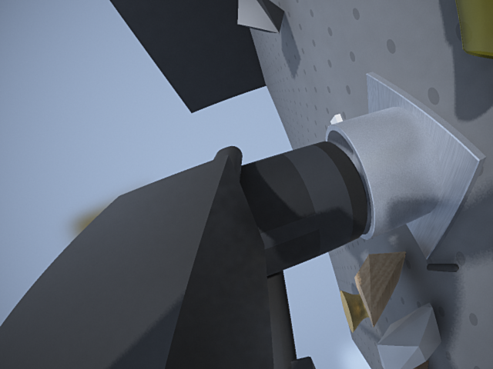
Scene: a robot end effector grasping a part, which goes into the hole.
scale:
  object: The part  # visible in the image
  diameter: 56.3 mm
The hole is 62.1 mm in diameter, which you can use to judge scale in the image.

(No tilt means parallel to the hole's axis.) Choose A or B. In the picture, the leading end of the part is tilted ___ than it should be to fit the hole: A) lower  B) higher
B
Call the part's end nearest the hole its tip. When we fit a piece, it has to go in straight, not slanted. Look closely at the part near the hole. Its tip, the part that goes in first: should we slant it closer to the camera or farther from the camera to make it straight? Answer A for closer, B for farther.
A
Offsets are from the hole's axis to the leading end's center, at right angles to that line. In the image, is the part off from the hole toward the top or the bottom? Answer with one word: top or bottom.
bottom
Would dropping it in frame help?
No
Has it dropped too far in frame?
Yes
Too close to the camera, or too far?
Too close.
